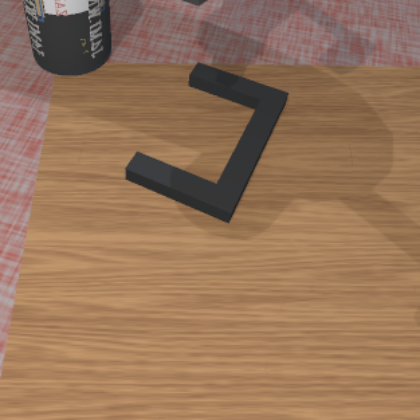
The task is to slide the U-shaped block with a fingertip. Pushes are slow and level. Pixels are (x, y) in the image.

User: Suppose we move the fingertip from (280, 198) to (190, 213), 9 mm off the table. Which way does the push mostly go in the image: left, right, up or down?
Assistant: left

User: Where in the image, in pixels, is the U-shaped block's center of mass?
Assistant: (225, 139)

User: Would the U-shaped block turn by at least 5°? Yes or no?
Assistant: Yes
